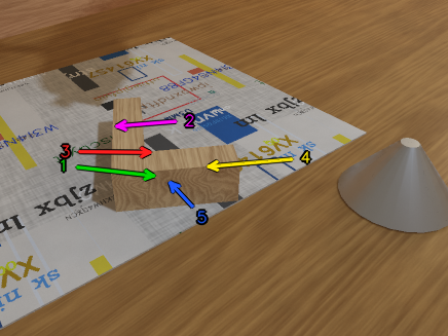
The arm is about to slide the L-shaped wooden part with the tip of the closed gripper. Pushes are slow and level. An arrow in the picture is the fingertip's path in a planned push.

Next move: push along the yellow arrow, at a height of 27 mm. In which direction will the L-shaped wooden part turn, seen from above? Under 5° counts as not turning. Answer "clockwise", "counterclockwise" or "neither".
clockwise
